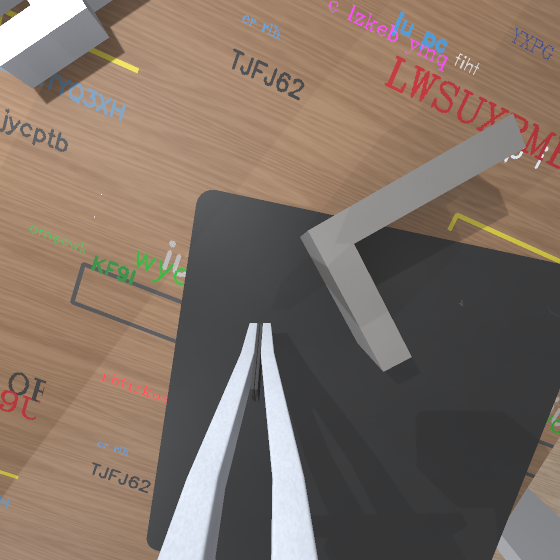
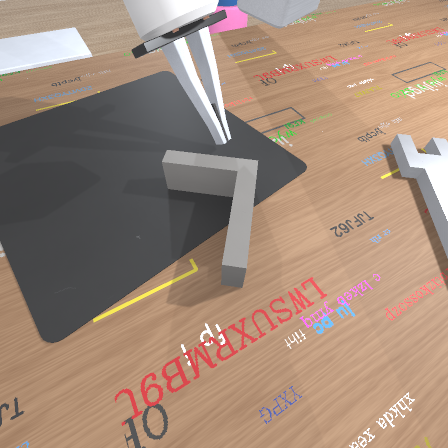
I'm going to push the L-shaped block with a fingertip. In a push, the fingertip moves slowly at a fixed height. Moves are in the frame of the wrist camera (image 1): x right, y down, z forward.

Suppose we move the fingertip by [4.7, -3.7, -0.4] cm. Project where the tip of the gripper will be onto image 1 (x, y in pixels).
[345, 264]

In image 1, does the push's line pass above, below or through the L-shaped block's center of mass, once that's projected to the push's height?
Through it

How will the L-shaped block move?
It slides along with almost no turn.

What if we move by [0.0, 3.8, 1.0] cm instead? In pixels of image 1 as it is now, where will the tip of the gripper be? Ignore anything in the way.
[262, 387]

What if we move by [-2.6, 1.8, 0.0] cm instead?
[214, 361]

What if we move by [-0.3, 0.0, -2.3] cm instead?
[249, 342]
